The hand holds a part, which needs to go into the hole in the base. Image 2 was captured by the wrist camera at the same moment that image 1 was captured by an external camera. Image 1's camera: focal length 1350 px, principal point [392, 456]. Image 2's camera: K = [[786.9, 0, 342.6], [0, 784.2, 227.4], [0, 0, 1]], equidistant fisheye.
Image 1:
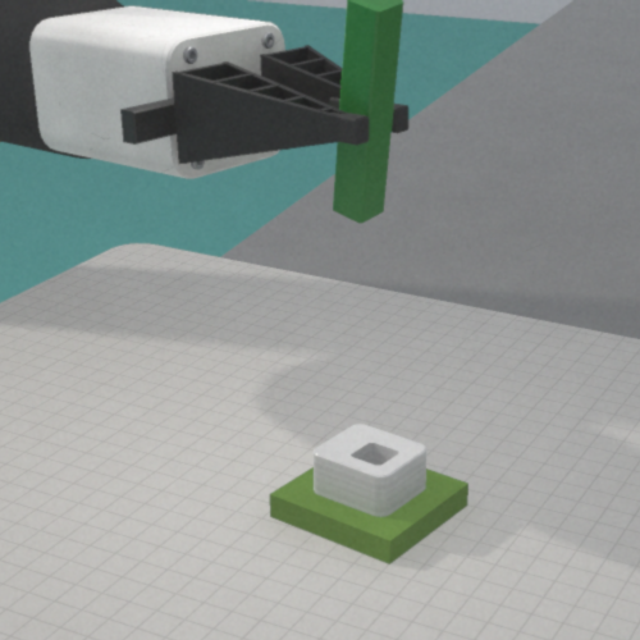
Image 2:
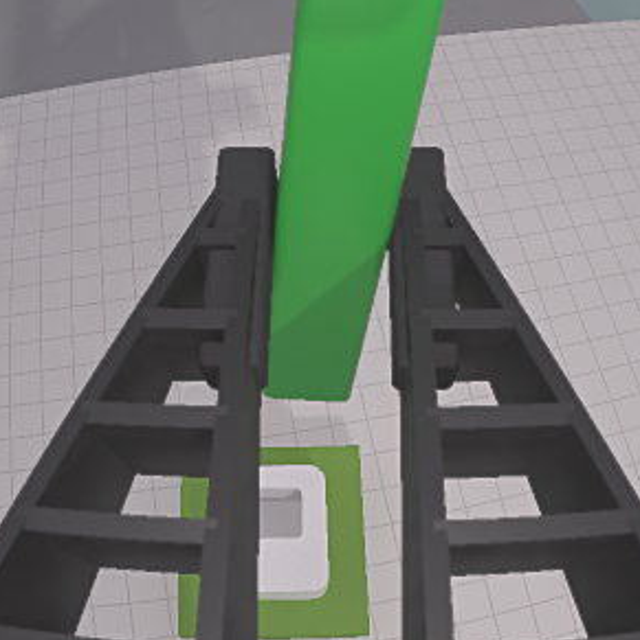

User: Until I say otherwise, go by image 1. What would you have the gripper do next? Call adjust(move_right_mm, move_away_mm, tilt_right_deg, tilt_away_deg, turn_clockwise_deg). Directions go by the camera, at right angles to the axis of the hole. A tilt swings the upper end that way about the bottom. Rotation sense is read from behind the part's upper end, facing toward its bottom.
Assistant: adjust(5.8, 7.0, -4, 11, -3)
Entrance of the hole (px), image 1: [375, 453]
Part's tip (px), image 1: [358, 210]
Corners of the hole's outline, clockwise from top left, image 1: [348, 455], [370, 441], [401, 452], [379, 466]
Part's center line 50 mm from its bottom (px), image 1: [371, 52]
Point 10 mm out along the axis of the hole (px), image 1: [375, 427]
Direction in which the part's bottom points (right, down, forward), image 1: [-0.09, 0.77, 0.63]
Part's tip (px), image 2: [306, 363]
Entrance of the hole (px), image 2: [275, 512]
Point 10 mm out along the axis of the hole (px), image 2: [273, 502]
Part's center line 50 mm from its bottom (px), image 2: [357, 49]
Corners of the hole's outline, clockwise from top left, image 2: [248, 488], [301, 487], [303, 537], [248, 538]
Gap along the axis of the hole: 8.8 cm
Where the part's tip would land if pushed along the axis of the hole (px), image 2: [313, 513]
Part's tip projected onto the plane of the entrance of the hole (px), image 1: [357, 463]

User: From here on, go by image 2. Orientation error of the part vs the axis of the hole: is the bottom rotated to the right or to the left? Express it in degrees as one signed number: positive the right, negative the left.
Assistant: -5.8
